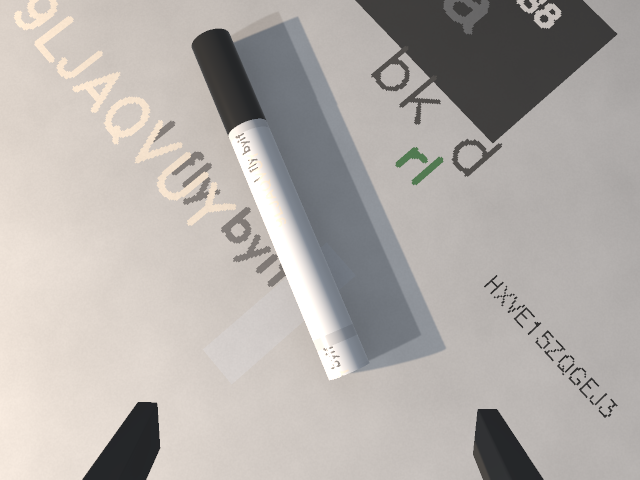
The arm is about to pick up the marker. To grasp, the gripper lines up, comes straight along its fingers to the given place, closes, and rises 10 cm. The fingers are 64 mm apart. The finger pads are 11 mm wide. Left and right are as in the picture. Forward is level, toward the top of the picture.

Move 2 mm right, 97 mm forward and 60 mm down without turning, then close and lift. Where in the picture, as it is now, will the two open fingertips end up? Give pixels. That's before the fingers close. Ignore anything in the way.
(228, 93) and (422, 97)

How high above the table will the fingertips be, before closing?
43 mm

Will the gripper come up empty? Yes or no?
Yes

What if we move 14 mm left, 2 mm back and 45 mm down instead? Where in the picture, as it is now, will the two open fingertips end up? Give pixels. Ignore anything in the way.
(150, 409) and (381, 414)

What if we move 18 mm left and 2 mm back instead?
(68, 437) and (385, 444)
